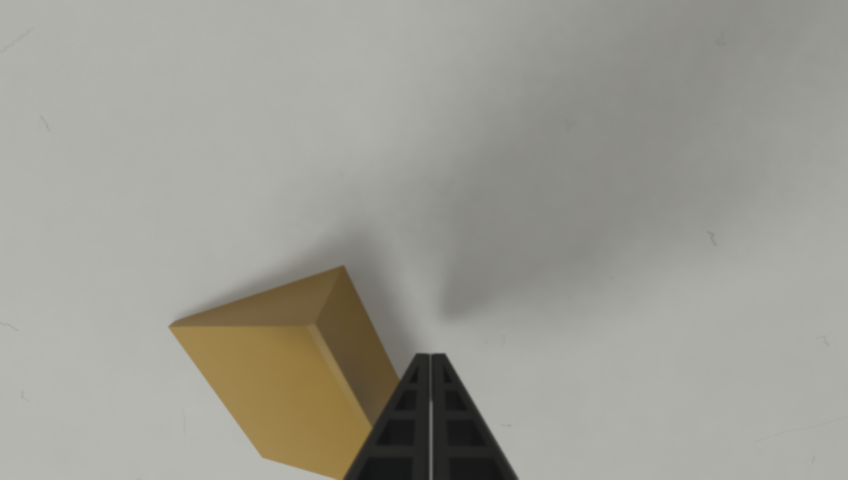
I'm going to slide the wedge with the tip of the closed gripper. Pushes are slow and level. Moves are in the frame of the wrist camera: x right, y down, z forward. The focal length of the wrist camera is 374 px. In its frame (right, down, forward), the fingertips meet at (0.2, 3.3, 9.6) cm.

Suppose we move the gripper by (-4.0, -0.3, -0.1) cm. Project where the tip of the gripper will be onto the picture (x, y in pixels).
(272, 358)

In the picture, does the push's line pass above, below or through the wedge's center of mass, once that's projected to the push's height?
Above it

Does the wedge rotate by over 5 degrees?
Yes
